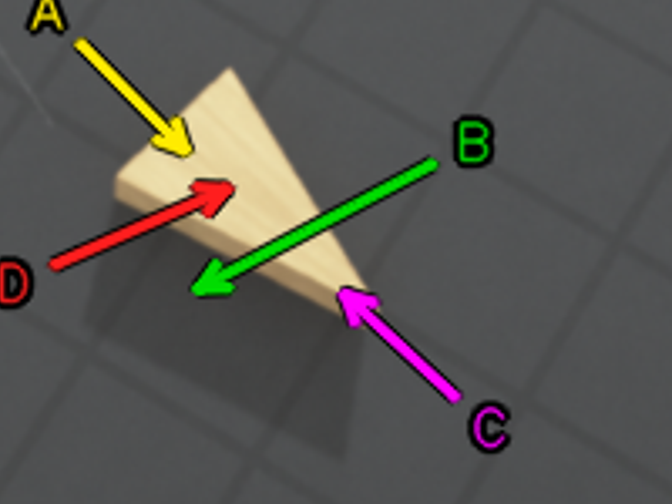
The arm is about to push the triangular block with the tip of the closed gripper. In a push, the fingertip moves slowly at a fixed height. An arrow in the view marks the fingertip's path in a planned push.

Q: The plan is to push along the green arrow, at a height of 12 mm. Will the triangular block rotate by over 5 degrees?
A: Yes.
